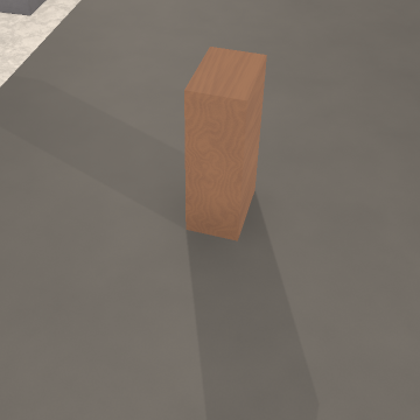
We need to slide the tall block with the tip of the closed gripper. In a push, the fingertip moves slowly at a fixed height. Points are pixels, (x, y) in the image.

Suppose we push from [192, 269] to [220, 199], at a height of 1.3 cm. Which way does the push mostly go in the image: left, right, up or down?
up

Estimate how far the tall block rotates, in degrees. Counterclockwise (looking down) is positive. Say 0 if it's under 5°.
0
